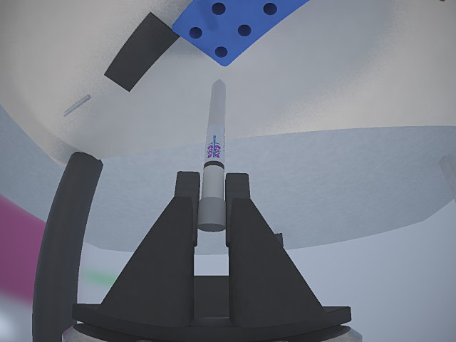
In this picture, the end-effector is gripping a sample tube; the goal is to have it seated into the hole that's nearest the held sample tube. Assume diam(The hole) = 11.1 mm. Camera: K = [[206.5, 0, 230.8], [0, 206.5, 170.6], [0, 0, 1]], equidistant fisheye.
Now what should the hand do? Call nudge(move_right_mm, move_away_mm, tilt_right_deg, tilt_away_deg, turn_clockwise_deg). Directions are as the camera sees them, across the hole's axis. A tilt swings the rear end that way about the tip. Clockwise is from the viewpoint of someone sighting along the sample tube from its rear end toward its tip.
nudge(0.0, 0.1, 1, 0, 0)
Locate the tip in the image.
(219, 80)
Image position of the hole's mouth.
(221, 52)
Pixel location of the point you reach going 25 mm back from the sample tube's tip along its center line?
(217, 102)
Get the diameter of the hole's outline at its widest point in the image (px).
13
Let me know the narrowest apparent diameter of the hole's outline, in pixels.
11
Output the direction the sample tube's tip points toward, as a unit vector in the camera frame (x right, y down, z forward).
[-0.01, -0.83, 0.55]
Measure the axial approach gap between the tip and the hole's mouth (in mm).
50.4
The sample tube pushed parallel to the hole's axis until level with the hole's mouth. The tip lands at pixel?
(221, 51)
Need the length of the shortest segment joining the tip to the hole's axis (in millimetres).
0.1
